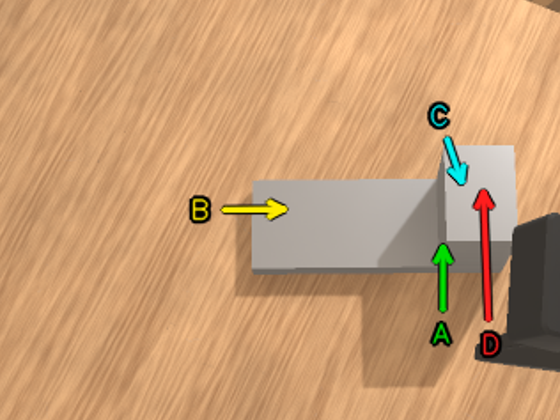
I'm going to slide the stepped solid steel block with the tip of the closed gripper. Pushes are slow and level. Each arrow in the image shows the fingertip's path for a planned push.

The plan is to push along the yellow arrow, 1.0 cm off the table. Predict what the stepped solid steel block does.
It slides along with almost no turn.
